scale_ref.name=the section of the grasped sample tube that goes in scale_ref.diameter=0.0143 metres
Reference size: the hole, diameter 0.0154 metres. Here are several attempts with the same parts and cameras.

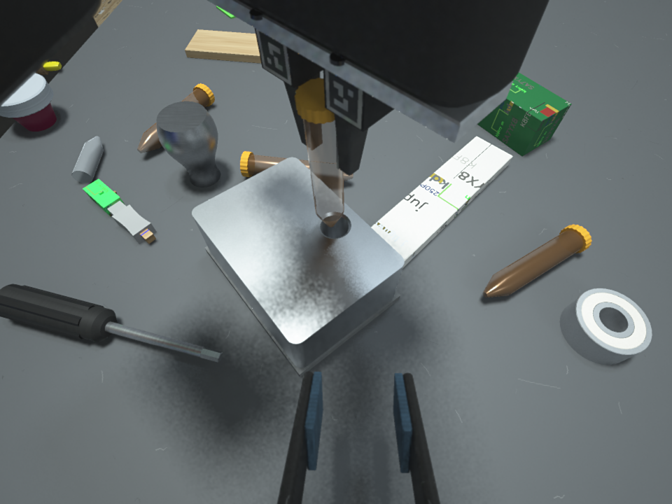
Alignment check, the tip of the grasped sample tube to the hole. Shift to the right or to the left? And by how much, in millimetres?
Right, 1.8 mm

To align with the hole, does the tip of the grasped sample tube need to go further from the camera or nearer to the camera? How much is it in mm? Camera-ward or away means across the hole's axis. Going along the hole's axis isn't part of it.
Further, 1.8 mm

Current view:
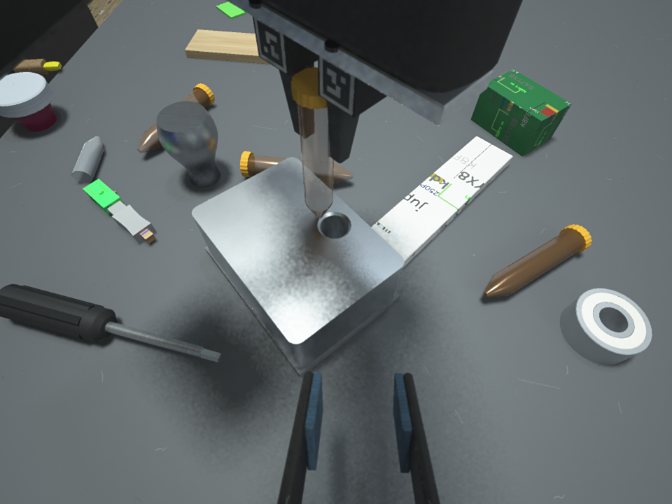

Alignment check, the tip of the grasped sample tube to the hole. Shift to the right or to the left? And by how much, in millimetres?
Right, 8.0 mm

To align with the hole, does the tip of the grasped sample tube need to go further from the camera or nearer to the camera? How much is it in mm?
Nearer, 5.4 mm

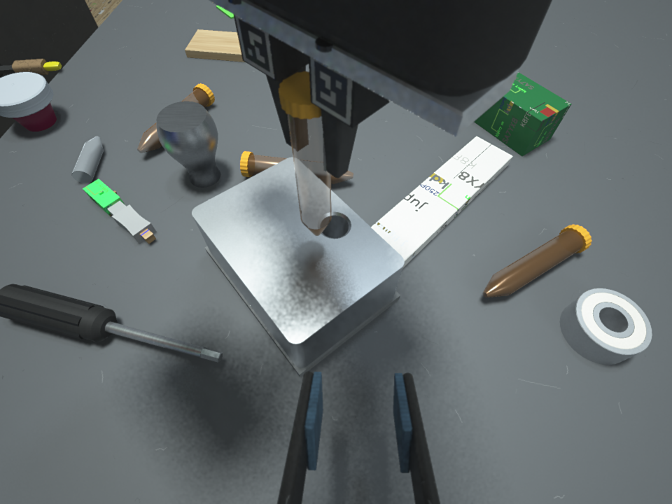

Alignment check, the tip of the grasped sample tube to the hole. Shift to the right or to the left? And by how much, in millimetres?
Right, 8.9 mm

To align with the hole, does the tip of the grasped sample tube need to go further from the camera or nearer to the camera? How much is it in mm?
Further, 12.3 mm

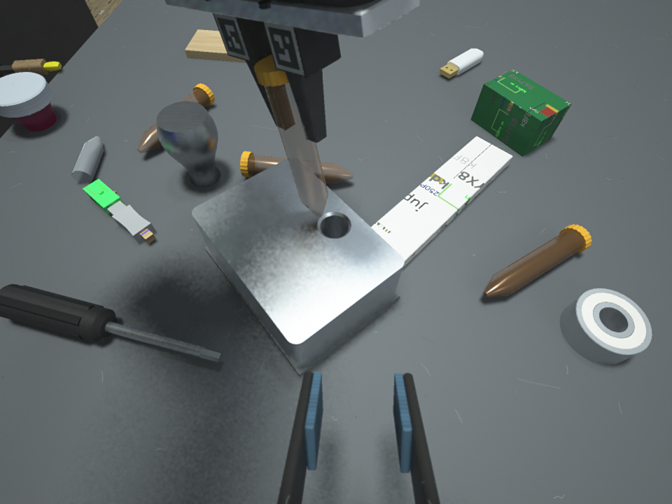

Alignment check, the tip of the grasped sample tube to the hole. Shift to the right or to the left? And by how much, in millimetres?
Right, 7.8 mm

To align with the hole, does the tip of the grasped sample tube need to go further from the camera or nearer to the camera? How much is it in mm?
Nearer, 4.0 mm

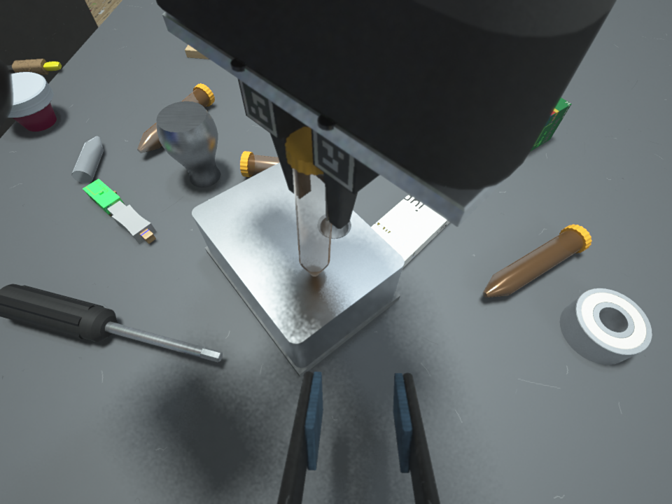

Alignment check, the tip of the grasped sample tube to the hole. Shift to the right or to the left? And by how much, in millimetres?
Right, 10.7 mm

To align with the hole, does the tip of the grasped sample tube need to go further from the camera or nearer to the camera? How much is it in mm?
Further, 29.6 mm

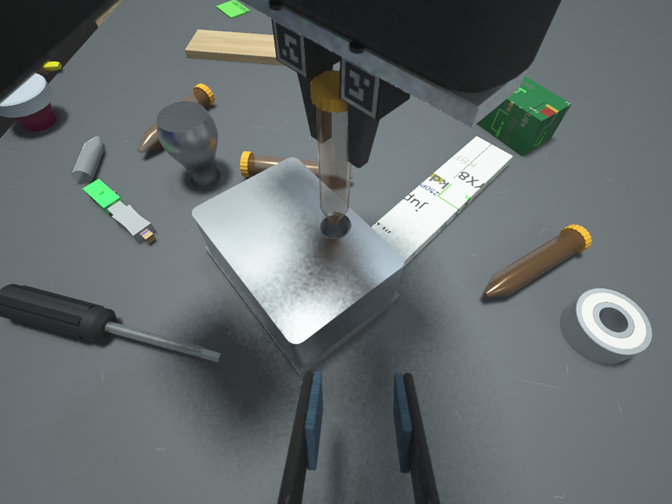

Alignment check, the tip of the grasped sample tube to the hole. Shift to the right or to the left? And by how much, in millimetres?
0.0 mm

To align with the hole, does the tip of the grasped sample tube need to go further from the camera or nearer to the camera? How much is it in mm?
0.0 mm
